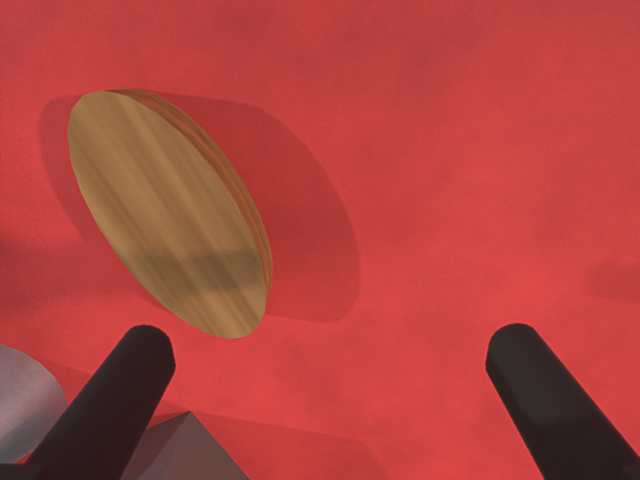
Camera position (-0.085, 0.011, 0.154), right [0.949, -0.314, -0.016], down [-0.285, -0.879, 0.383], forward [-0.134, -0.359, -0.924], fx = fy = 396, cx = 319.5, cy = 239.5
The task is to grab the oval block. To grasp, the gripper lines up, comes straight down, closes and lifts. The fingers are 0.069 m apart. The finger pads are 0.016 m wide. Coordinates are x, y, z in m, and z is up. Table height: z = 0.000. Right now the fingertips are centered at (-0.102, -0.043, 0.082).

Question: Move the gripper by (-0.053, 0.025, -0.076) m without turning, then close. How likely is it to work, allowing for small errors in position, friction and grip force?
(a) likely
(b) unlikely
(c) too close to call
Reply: a

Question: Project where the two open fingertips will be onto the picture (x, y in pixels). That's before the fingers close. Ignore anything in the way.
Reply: (94, 211) and (268, 210)
